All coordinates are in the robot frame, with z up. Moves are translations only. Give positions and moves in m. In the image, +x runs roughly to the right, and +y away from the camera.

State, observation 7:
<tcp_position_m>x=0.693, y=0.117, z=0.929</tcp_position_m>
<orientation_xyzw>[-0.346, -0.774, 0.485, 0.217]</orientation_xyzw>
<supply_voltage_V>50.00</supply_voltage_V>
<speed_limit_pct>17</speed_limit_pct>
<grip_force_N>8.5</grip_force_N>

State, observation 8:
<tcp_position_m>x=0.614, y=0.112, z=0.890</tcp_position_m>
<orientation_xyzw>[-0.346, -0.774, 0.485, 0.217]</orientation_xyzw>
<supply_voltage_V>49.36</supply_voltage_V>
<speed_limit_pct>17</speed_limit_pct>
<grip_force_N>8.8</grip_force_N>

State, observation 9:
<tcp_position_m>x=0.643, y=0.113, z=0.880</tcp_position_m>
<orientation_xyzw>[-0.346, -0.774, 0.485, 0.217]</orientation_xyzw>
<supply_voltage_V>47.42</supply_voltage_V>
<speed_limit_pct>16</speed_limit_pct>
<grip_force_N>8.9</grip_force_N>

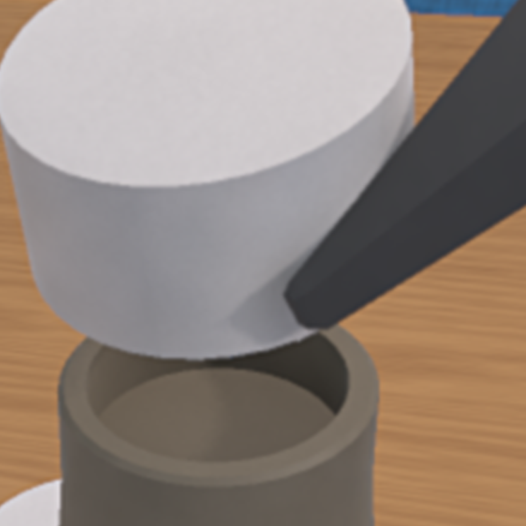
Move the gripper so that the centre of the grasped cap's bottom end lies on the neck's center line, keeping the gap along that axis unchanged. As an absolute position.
x=0.643, y=0.113, z=0.880

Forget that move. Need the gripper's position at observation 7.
x=0.693, y=0.117, z=0.929

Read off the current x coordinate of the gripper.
0.643 m

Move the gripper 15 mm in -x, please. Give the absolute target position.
x=0.628, y=0.113, z=0.880
